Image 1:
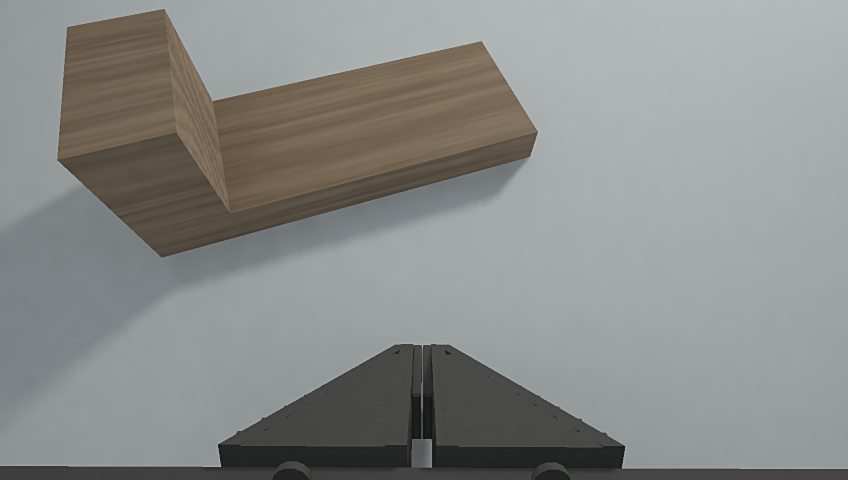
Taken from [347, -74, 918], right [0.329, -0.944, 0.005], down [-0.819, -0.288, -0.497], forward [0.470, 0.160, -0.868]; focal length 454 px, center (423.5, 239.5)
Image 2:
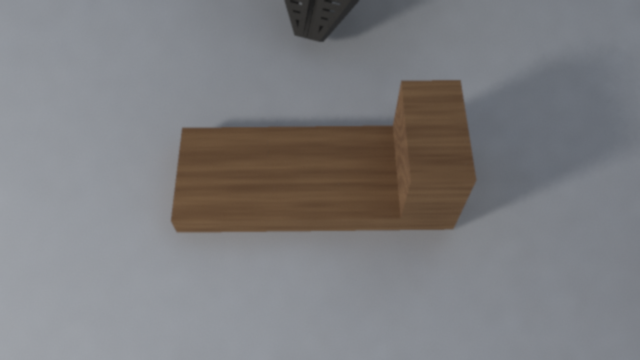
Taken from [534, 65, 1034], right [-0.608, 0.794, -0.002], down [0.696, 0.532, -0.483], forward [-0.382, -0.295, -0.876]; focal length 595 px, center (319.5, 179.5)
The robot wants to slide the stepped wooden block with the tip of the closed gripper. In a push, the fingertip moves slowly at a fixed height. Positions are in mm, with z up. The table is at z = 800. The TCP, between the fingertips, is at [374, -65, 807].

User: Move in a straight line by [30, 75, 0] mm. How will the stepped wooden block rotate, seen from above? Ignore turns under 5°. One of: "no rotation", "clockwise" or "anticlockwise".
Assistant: clockwise
